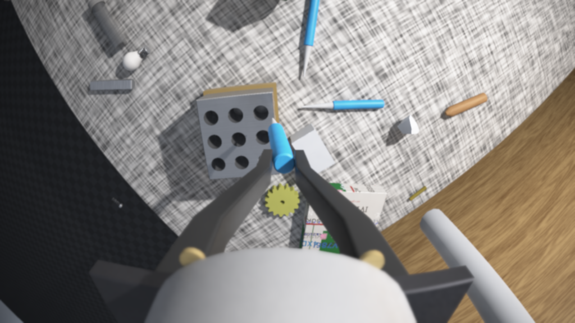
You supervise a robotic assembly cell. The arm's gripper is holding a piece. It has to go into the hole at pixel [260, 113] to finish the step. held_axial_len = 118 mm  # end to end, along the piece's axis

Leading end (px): (272, 118)
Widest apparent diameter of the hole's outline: 16 px
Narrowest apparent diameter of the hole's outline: 15 px
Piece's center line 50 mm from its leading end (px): (276, 132)
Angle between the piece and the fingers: 6°
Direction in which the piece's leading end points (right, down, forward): [-0.11, -0.37, 0.92]

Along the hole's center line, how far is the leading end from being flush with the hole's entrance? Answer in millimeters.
Unclear when looking along the axis: probably 24 to 54 mm. A look from the side would help.
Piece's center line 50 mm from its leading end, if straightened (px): (272, 132)
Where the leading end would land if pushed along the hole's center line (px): (272, 113)

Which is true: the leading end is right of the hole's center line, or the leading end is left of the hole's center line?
Right

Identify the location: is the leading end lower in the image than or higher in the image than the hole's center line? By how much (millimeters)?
Lower, 1 mm

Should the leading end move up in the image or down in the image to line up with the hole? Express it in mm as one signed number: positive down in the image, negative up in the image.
-1

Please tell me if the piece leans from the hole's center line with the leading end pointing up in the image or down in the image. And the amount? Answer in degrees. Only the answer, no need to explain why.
0°

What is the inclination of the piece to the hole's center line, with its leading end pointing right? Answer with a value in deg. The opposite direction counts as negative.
-3

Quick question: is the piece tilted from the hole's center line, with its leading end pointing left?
Yes
